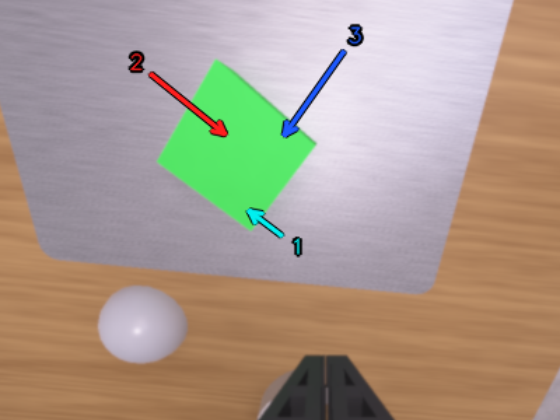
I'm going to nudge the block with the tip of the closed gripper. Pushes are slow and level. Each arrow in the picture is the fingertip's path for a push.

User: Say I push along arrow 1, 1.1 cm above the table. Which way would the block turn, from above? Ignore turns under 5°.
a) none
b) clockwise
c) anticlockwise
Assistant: b
